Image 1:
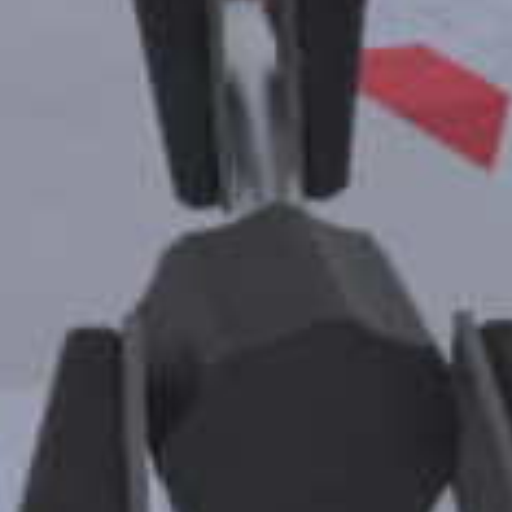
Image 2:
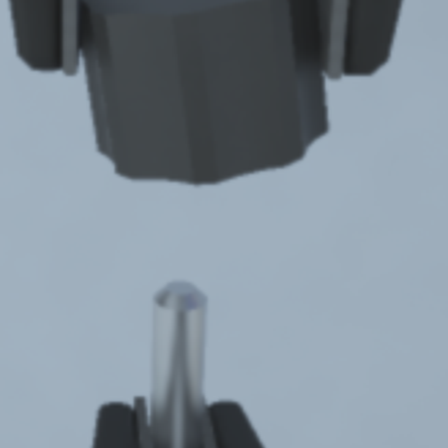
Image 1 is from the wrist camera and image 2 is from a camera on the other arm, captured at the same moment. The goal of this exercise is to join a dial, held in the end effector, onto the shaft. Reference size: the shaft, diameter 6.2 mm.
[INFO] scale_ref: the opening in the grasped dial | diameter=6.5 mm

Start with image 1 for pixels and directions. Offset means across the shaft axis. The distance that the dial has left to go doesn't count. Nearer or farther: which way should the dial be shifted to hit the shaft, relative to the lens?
Farther
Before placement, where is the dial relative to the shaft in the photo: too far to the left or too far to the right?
It's too far to the left.
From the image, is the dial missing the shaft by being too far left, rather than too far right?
Yes
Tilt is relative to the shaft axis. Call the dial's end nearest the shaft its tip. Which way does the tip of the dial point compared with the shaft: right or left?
Left
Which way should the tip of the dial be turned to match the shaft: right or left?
Right
